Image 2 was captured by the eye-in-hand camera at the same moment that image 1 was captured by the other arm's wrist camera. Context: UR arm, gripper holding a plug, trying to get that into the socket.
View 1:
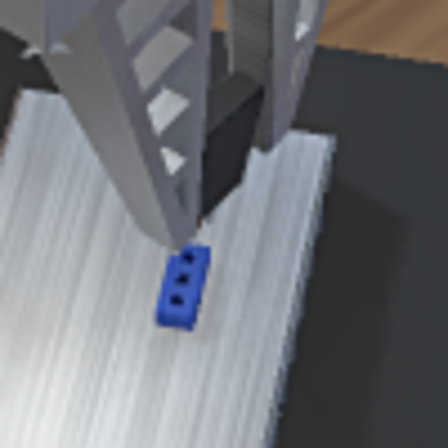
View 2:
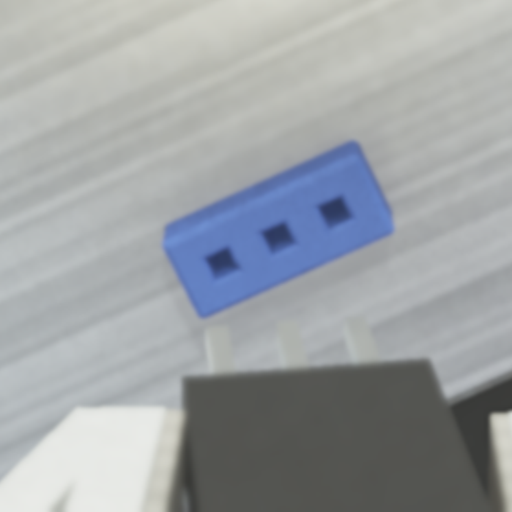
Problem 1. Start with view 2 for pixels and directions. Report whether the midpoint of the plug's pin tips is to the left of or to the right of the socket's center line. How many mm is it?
Right, 0.4 mm
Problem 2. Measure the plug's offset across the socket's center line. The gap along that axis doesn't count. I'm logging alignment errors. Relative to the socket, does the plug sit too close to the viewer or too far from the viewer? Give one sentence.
It sits too far from the viewer.
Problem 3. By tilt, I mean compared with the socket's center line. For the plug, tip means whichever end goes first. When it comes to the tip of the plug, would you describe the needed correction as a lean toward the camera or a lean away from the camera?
Away
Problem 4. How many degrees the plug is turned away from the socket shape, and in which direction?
25° clockwise
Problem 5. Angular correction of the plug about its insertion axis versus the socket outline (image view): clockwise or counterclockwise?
counterclockwise
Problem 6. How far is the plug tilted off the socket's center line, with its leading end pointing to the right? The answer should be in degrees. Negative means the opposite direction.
-8
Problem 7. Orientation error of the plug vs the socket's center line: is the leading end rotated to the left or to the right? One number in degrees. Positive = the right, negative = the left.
-8
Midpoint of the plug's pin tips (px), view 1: (192, 236)
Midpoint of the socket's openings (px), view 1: (182, 278)
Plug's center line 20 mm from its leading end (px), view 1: (217, 125)
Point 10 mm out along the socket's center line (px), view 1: (184, 230)
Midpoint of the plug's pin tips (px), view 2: (286, 330)
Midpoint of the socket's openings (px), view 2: (278, 240)
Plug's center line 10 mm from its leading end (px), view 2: (315, 448)
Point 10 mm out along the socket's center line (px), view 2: (277, 323)
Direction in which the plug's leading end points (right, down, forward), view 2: [-0.16, -0.24, 0.96]
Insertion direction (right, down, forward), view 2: [-0.03, -0.17, 0.98]
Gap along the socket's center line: 9.0 mm
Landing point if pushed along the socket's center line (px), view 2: (286, 255)
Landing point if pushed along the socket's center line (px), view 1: (190, 279)
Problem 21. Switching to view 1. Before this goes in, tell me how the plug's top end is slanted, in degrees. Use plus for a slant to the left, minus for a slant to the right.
-7°
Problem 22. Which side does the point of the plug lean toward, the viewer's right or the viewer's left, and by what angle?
The viewer's left, 7°
